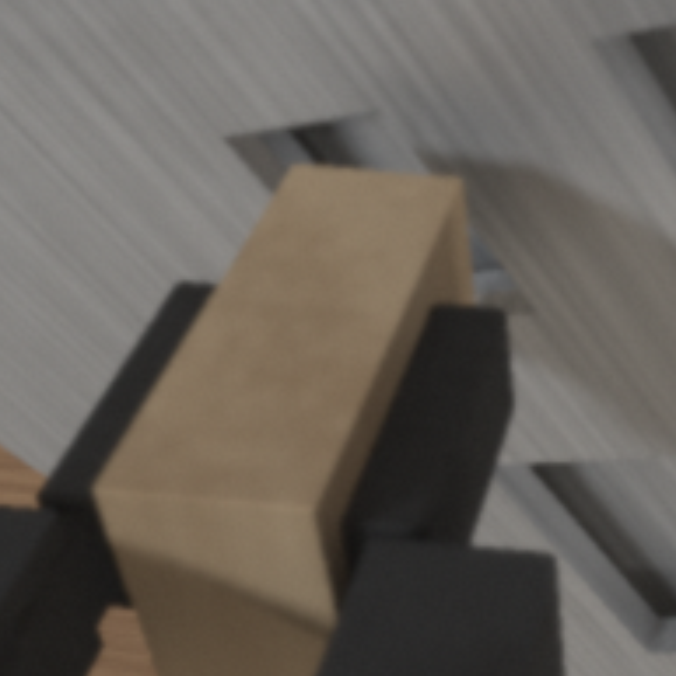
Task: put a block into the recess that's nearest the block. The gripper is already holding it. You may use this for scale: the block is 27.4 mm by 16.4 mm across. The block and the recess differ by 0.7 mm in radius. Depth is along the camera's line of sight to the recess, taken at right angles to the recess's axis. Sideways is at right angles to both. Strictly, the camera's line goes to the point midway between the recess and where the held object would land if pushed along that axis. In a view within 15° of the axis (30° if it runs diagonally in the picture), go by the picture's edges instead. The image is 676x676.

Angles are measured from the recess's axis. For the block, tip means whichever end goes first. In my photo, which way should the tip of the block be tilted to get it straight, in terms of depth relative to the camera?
Toward the camera
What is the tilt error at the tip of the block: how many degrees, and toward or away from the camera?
10° away from the camera
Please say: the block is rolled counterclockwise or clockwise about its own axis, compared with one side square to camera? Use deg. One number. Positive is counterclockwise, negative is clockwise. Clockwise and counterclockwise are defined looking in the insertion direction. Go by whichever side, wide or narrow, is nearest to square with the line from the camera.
+23
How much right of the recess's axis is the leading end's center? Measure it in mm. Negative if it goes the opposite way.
+3
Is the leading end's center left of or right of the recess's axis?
Right
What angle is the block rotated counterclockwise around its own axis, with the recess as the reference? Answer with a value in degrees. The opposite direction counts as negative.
-25
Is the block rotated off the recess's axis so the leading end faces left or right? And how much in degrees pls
Left, 4°
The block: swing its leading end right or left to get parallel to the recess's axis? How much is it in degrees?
Right, 4°
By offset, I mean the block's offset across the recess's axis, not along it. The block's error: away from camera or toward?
Toward the camera.
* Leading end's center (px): x=393, y=271
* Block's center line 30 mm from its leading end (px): x=261, y=551
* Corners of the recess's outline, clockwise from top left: x=246, y=147, x=375, y=125, x=515, y=303, x=391, y=316
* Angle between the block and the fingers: 0°
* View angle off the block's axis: 51°
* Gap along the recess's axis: 8 mm
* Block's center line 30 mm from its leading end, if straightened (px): x=223, y=568
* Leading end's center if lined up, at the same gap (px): x=346, y=291
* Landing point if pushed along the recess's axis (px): x=430, y=206
